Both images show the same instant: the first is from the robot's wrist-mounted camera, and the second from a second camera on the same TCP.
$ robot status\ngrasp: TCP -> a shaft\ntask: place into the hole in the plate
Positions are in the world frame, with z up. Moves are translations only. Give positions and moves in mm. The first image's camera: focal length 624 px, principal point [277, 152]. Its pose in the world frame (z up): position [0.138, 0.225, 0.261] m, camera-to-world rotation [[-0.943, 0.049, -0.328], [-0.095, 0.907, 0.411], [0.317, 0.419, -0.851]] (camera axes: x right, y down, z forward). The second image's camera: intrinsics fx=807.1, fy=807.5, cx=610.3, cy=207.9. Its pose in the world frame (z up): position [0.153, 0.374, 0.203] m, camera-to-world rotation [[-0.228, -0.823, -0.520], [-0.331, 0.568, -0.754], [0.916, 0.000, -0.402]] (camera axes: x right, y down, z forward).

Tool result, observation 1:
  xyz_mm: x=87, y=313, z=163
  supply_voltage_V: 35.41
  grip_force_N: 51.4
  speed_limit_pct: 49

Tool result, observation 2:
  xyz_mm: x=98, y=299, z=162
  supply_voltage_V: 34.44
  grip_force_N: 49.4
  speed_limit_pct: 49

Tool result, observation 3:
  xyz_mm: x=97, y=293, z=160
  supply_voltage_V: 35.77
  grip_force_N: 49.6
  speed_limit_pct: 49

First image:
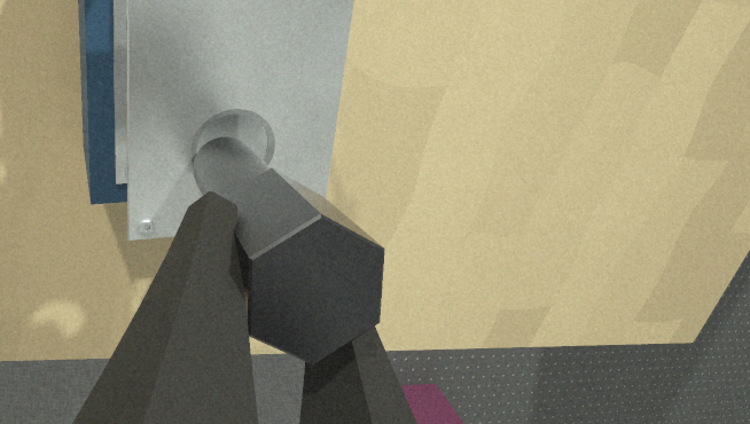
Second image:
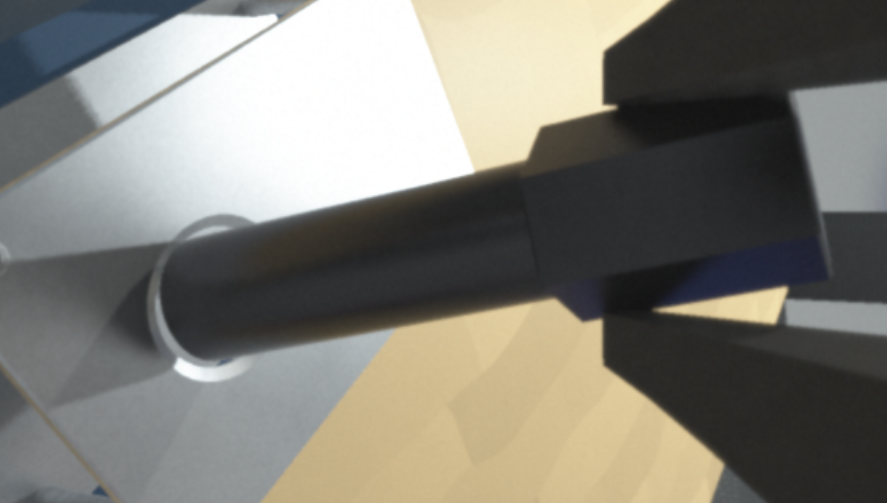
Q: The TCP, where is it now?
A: x=97, y=293, z=160
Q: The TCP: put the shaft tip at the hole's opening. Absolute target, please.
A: x=94, y=288, z=158
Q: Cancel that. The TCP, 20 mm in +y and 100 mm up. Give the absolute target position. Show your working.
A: Now at x=97, y=293, z=160
Move by x=0, y=20, z=100
x: 97 + 0 = 97
y: 293 + 20 = 313
z: 160 + 100 = 260
Answer: x=97, y=313, z=260
